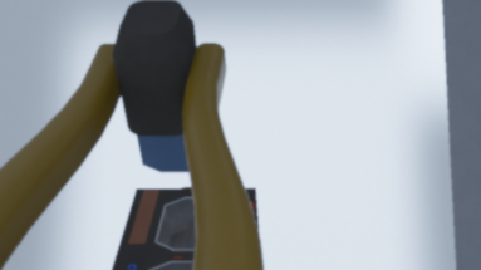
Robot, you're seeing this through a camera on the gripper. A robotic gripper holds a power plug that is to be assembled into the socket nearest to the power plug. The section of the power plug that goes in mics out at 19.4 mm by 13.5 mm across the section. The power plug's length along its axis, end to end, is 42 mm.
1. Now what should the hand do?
It's lined up and straight, so slide it straight in.
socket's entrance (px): (184, 223)
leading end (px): (172, 148)
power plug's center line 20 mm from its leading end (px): (163, 89)
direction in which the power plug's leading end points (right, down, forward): [0.00, 0.83, 0.56]
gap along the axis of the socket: 29.4 mm
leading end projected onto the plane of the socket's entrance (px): (184, 223)
